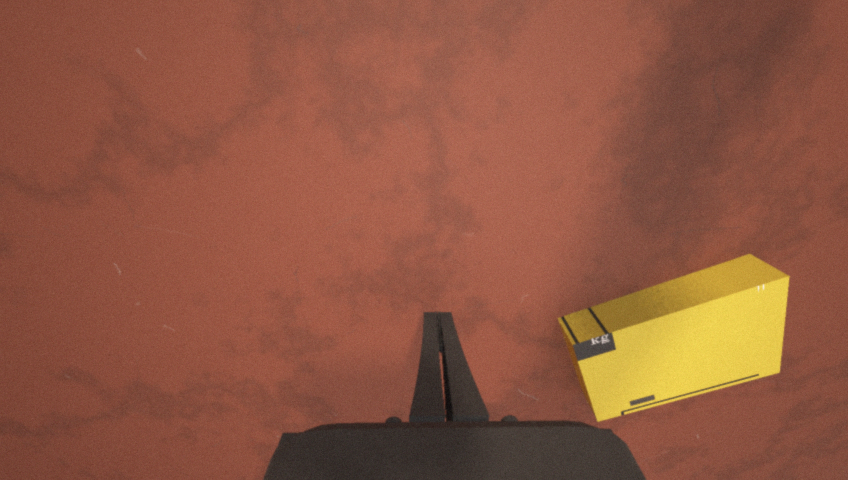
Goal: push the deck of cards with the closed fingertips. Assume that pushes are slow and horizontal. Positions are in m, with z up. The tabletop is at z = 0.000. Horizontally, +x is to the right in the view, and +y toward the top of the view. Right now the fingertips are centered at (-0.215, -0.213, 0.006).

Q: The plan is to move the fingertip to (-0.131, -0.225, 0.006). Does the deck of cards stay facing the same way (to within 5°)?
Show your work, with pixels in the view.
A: The push goes from (437, 315) to (593, 331).
In the view, it goes mostly right.
The center of mass is at (667, 345). Projected to the push's height, it's at (662, 339).
The push's line passes through the center of mass.
Pushing right, through the center of mass, slides it with almost no turn.
Answer: Yes.
